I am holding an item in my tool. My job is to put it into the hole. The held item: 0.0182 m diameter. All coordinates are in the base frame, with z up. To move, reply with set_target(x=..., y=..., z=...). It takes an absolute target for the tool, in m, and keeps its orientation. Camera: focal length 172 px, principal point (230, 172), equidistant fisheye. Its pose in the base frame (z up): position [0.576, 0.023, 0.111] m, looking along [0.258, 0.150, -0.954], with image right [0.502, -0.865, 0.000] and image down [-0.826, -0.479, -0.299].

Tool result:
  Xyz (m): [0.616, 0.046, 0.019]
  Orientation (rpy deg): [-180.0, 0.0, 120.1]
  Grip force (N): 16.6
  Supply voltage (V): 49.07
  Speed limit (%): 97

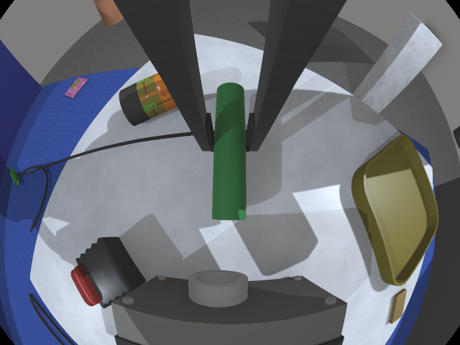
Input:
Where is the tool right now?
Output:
[0.616, 0.046, 0.019]
